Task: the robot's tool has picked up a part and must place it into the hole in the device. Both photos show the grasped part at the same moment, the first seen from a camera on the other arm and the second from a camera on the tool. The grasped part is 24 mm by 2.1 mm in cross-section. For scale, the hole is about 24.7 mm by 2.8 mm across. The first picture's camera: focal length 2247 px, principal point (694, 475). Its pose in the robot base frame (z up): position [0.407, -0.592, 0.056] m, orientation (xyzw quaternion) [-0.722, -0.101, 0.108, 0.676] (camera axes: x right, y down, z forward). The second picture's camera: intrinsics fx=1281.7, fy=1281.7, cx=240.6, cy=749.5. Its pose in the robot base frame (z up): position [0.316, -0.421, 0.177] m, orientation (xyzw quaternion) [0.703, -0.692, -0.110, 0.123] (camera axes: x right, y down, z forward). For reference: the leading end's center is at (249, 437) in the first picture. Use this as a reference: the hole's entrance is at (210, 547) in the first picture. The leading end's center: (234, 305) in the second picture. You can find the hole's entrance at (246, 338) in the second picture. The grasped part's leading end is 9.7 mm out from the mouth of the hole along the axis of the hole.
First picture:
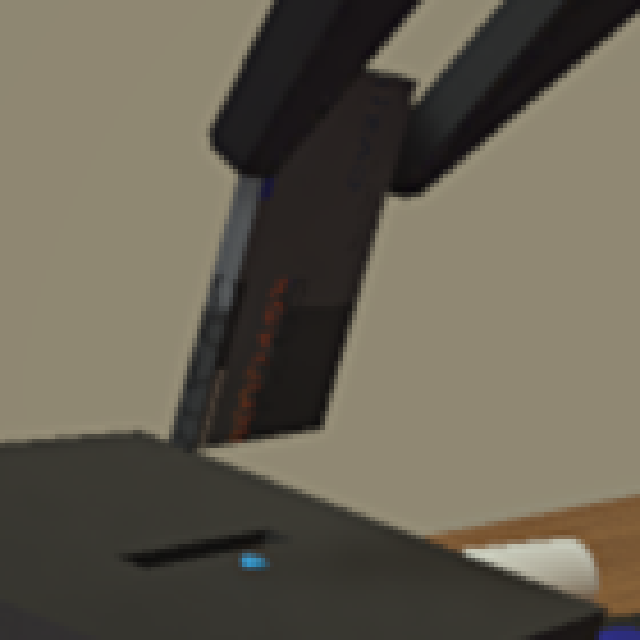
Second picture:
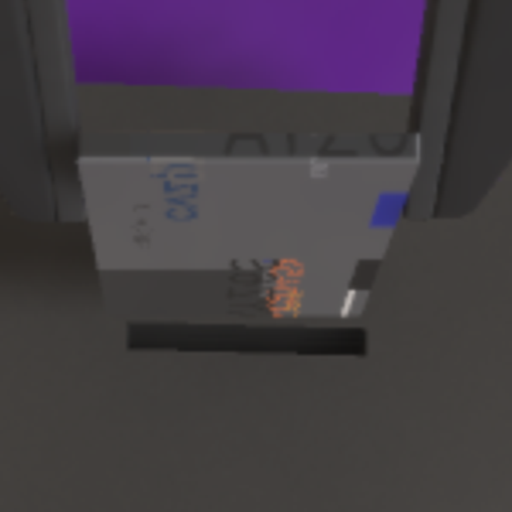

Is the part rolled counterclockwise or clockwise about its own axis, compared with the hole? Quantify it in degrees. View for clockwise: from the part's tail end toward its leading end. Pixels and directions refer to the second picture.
2° counterclockwise
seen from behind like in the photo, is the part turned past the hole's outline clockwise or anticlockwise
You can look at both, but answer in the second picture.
anticlockwise
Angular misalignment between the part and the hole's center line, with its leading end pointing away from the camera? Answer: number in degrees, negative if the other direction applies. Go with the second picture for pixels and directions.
0
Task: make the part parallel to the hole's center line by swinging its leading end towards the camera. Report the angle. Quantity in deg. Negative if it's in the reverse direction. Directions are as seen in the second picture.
0
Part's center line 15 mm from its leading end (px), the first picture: (295, 265)
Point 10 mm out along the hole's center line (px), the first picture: (241, 434)
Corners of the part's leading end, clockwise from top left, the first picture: (167, 444), (301, 423), (322, 430), (190, 453)
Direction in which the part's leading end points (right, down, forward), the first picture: [-0.29, 0.94, 0.17]
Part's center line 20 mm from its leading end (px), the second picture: (242, 217)
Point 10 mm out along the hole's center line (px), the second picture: (249, 304)
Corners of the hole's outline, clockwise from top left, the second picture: (126, 321), (367, 328), (366, 356), (125, 349)
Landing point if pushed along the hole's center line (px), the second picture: (232, 338)
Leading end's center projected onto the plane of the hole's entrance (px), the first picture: (219, 545)
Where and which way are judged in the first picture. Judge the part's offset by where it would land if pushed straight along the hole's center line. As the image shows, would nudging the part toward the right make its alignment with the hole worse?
Yes
